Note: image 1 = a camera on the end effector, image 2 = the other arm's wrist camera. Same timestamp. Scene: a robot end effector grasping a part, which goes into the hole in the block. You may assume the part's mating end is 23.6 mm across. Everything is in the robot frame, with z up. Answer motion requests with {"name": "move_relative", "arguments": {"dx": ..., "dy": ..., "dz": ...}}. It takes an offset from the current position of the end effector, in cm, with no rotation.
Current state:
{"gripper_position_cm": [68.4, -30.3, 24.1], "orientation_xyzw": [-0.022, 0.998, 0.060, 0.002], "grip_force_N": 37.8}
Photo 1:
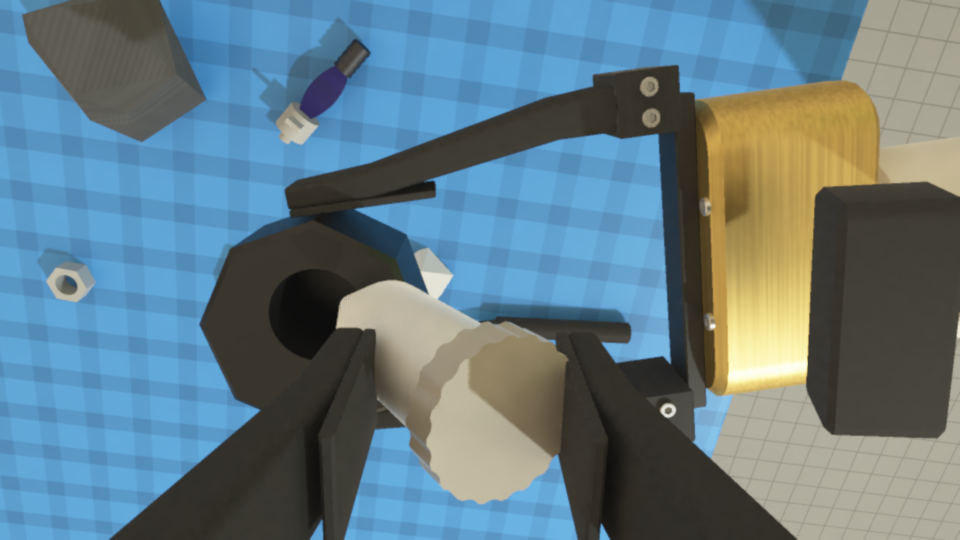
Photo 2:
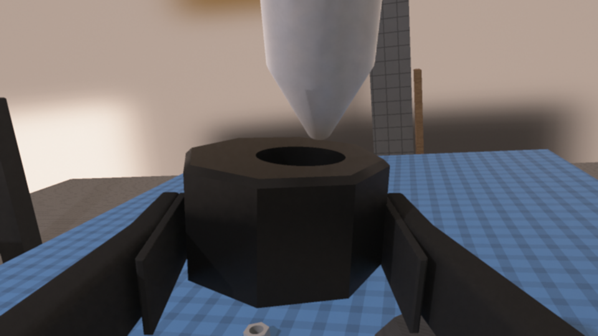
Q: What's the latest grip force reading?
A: 37.8 N
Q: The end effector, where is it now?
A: [68.4, -30.3, 24.1]
